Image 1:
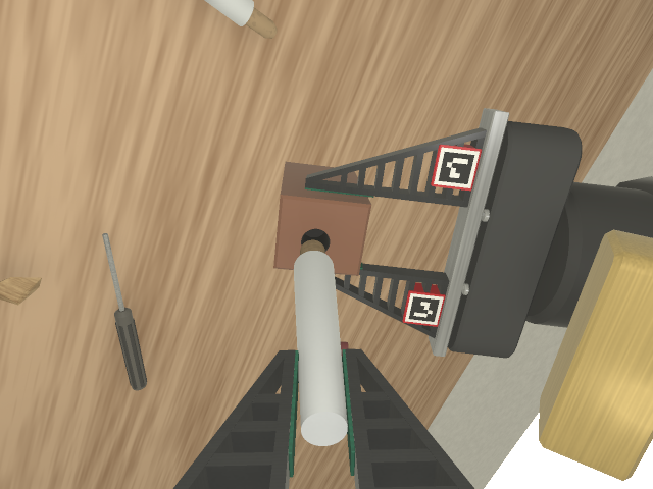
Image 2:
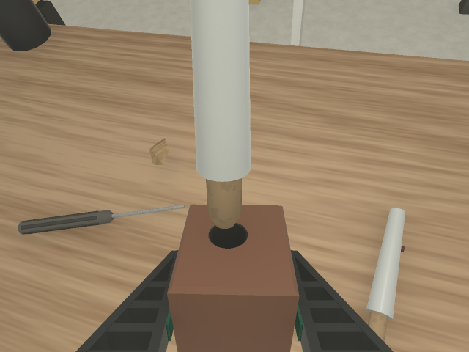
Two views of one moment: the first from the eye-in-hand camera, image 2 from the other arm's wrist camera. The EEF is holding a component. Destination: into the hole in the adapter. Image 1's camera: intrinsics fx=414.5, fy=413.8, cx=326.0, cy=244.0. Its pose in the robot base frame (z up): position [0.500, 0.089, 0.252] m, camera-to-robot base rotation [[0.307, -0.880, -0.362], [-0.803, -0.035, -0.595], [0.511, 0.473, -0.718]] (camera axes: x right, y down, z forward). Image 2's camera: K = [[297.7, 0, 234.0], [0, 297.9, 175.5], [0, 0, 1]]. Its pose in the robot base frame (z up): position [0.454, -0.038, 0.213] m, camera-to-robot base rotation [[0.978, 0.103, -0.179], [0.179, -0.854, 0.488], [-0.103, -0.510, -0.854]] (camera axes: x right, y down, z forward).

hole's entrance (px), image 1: (315, 242)
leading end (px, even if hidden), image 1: (312, 247)
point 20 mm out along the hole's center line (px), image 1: (317, 263)
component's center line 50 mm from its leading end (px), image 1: (316, 316)
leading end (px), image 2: (225, 222)
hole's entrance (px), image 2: (228, 234)
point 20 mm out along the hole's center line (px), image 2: (227, 178)
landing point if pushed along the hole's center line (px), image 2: (225, 231)
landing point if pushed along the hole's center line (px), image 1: (312, 244)
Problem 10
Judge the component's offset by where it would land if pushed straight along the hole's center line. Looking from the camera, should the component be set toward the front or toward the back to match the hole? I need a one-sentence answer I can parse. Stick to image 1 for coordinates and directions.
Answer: It should be set toward the front.
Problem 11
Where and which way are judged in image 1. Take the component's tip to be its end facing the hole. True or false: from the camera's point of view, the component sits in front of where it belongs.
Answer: False
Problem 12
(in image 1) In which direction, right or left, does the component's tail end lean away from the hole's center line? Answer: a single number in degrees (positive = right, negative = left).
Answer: 0
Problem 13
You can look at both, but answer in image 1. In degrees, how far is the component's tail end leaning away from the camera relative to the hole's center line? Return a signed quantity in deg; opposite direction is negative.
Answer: 0
